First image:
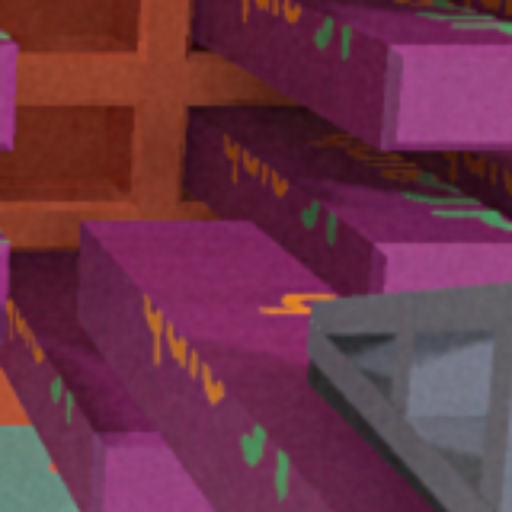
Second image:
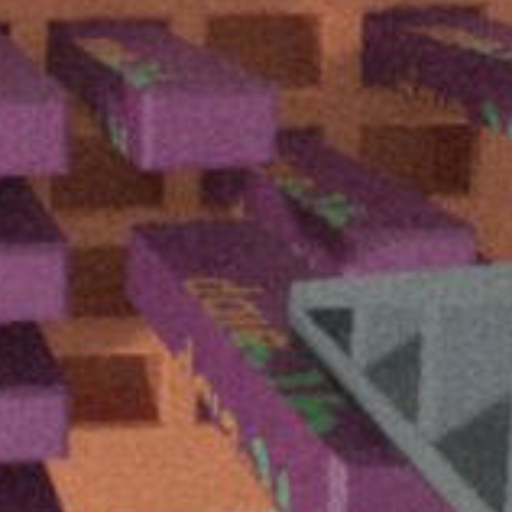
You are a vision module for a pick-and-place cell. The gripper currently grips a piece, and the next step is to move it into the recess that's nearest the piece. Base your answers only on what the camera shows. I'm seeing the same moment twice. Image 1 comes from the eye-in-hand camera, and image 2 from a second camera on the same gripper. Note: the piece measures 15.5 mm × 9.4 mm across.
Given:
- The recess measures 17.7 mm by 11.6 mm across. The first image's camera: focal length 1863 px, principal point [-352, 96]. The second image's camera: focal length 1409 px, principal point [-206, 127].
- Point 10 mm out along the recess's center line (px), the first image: [78, 176]
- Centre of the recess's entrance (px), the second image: [108, 173]
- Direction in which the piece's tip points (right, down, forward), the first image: [0.00, -0.20, 0.98]
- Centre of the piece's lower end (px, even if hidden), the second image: [189, 255]
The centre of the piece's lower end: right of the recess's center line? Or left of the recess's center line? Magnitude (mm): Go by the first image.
Left, 0.3 mm
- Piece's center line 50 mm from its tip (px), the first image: [359, 480]
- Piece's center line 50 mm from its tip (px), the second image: [345, 418]
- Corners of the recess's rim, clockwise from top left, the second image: [51, 138], [166, 134], [165, 207], [51, 212]
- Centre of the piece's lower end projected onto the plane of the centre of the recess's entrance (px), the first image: [56, 155]
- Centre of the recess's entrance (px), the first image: [58, 155]
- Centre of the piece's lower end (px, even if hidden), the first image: [159, 266]
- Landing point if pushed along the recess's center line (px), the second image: [110, 173]
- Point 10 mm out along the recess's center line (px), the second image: [123, 189]
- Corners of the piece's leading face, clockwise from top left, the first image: [88, 227], [234, 227], [229, 304], [84, 304]
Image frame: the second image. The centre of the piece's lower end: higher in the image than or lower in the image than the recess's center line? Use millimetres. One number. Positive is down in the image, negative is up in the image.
0.0
